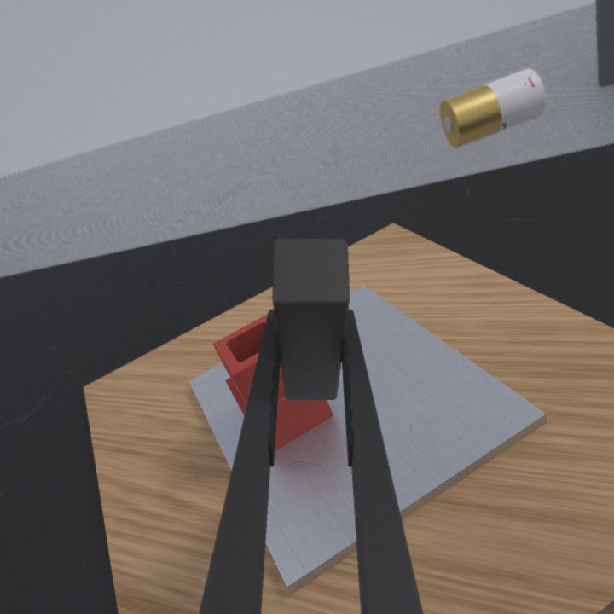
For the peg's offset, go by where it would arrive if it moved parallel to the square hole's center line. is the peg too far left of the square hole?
no
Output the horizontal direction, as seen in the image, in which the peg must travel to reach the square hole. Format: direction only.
left
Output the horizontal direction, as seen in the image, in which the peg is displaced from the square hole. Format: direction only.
right
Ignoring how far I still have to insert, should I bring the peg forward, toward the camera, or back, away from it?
I should bring it back.
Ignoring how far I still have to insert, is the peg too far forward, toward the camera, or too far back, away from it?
It's too far forward.
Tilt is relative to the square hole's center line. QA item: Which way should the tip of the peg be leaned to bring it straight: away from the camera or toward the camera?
The tip should be leaned 33° toward the camera.
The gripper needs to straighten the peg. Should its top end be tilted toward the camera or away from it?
away
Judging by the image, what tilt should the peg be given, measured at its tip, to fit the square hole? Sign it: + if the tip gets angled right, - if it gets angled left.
6°
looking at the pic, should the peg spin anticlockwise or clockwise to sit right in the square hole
anticlockwise
